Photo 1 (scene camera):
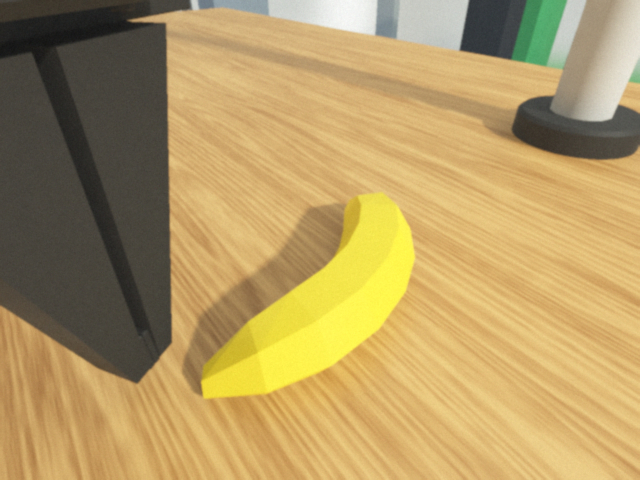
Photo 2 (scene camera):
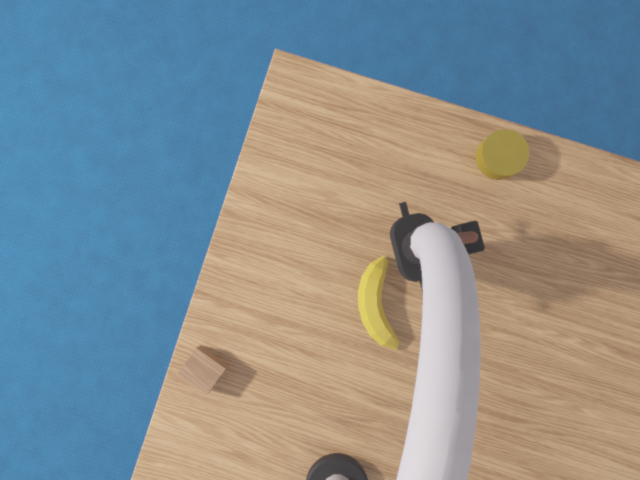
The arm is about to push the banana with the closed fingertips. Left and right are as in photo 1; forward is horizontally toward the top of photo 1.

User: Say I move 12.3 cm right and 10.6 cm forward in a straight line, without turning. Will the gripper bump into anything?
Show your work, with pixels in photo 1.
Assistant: Path of the gripper's tip: [137, 357] to [423, 198]
Height above the table: 0.9 cm to 0.9 cm
After 8.3 cm, a finger hits the banana at [341, 240].
Answer: Yes.
